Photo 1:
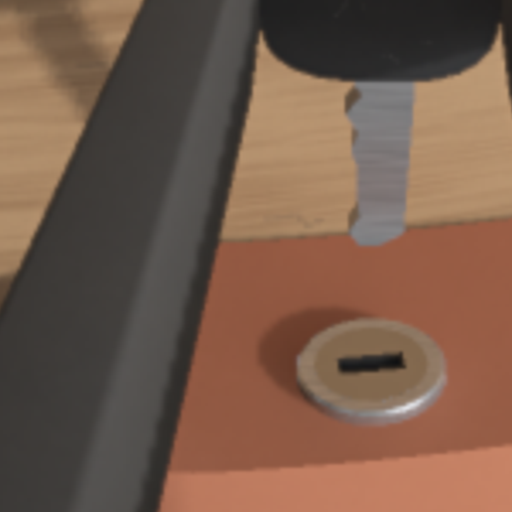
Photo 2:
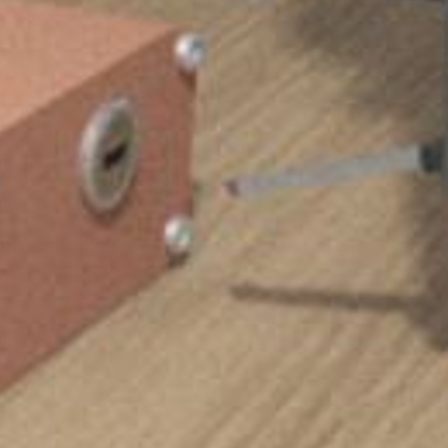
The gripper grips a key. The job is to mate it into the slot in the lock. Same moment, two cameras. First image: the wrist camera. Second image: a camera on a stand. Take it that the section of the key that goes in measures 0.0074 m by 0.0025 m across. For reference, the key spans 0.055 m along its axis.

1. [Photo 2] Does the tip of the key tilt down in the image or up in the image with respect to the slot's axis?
down
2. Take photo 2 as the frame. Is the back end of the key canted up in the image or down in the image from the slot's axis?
up
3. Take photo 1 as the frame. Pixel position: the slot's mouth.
[371, 363]
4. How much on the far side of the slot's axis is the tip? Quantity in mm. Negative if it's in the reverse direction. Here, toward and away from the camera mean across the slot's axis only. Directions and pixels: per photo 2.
+0.2
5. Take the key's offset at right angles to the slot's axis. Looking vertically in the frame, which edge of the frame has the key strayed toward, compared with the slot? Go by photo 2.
The bottom edge
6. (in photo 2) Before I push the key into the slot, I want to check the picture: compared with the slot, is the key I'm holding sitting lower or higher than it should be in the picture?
lower
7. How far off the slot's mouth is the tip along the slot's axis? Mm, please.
19.6 mm
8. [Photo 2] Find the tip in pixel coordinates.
[231, 187]
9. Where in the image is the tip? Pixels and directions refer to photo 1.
[369, 236]
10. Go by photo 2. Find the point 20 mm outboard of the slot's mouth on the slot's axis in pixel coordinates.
[234, 182]
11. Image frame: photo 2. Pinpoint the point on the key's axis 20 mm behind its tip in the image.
[352, 166]
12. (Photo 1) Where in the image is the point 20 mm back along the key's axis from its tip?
[373, 140]
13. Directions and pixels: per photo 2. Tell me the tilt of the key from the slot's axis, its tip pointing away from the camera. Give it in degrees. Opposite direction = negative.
+8.1
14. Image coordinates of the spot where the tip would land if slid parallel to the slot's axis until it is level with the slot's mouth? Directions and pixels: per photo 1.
[371, 358]
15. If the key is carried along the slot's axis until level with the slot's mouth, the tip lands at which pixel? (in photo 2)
[113, 162]
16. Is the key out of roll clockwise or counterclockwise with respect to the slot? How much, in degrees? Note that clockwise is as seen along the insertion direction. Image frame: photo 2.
7.5° clockwise
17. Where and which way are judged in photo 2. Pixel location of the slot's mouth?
[114, 156]
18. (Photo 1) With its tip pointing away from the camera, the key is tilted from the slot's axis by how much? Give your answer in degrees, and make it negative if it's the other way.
+21.2
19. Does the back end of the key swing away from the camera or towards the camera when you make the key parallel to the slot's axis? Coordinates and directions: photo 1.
away
